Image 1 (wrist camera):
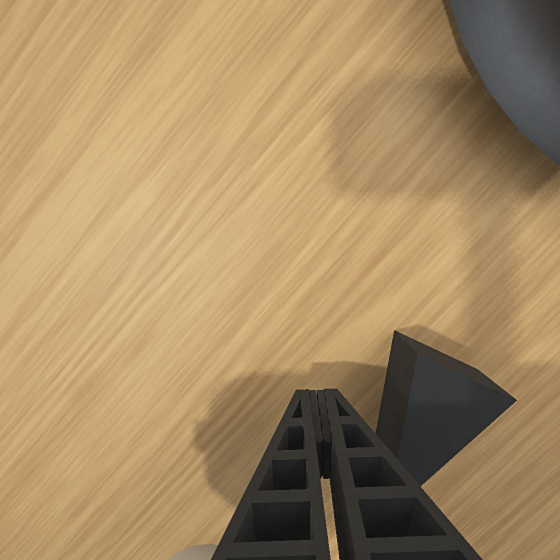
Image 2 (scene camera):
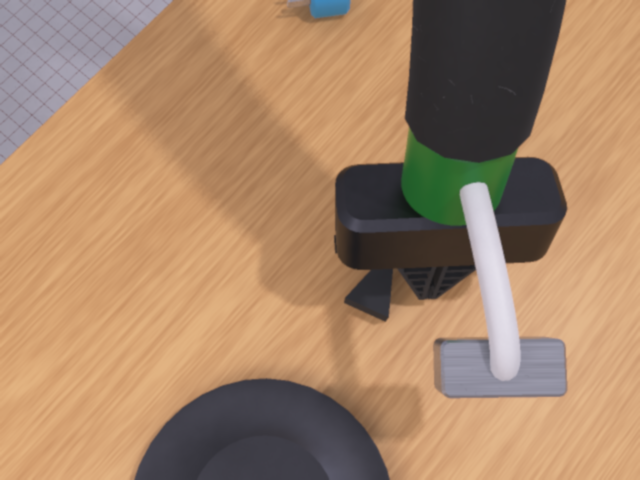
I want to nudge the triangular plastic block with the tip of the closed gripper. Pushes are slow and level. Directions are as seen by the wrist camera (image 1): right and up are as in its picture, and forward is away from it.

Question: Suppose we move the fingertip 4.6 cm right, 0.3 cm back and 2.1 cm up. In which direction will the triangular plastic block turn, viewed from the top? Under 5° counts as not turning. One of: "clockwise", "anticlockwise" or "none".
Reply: clockwise

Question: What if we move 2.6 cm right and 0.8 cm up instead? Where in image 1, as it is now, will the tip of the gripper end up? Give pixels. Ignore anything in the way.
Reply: (399, 383)
